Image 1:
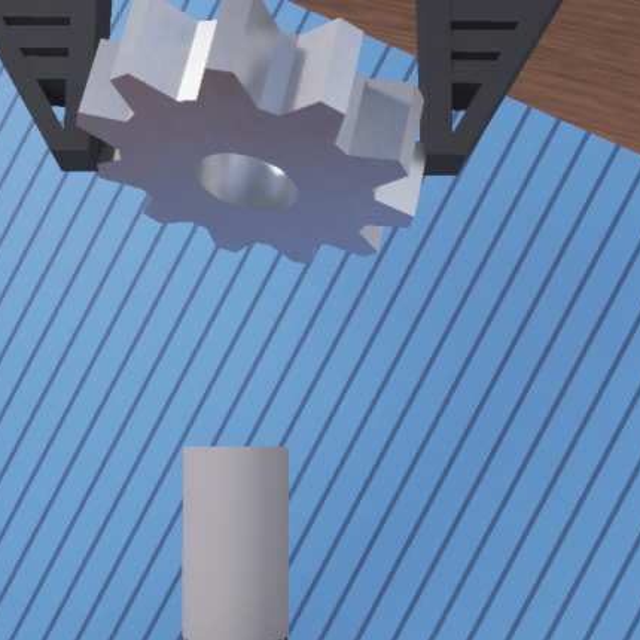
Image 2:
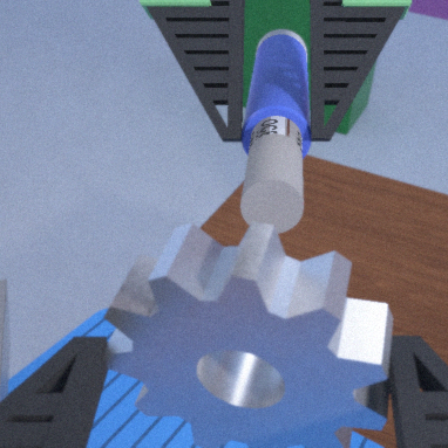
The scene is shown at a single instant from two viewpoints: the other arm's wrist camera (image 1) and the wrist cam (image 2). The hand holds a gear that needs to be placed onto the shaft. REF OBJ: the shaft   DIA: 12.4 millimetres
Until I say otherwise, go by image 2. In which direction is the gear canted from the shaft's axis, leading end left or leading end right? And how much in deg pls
Right, 11.1°

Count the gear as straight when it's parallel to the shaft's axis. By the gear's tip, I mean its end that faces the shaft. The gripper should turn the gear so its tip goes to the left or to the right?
So the tip goes to the left.

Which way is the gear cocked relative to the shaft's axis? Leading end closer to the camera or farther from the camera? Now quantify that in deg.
Closer, 11.4°

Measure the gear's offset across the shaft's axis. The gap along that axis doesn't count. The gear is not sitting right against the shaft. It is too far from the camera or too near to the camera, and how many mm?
Too far from the camera, by 1.3 mm.

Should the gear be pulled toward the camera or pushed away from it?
pulled
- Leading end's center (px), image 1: x=246, y=184
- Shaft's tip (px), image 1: x=236, y=447
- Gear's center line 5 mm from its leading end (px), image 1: x=255, y=147
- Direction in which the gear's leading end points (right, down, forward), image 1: [-0.21, 0.95, -0.22]
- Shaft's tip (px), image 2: x=272, y=207
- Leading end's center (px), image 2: x=258, y=323
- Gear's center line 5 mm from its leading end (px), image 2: x=249, y=351
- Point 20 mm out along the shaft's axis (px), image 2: x=268, y=268
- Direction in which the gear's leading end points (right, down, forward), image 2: [0.19, -0.53, 0.83]
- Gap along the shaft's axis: 31.9 mm
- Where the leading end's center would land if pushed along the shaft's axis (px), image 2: x=266, y=212
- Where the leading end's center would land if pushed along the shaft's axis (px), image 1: x=246, y=447

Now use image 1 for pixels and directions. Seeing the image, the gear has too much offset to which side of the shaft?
The right

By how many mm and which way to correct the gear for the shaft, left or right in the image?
1.1 mm left
